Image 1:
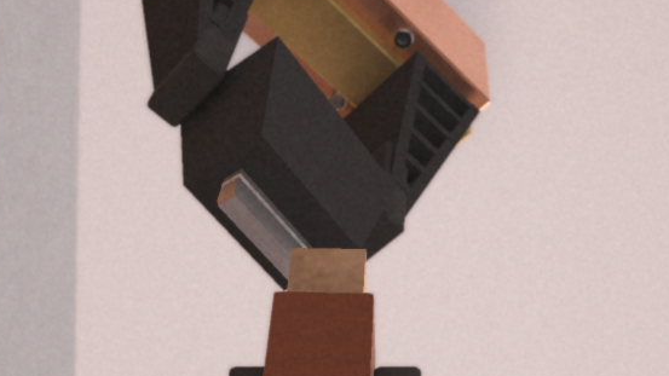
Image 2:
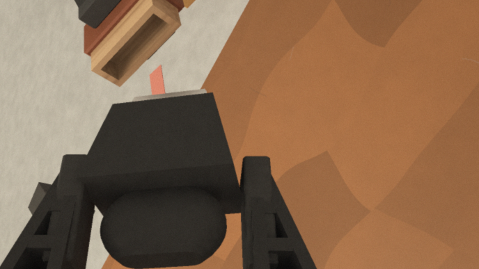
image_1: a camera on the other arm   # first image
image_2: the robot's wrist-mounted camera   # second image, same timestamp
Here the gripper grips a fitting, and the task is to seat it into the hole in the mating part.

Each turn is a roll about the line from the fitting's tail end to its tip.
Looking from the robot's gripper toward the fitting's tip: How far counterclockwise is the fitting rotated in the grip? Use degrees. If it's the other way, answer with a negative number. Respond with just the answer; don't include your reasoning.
10.7
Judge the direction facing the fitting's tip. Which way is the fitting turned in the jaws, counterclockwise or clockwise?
Clockwise
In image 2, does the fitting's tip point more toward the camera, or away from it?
Away
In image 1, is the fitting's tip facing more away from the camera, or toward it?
Toward
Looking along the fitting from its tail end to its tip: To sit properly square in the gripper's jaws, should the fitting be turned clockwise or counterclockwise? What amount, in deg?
Clockwise, 10.7°
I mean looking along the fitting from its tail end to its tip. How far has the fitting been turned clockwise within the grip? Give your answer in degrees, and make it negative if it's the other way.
-10.7
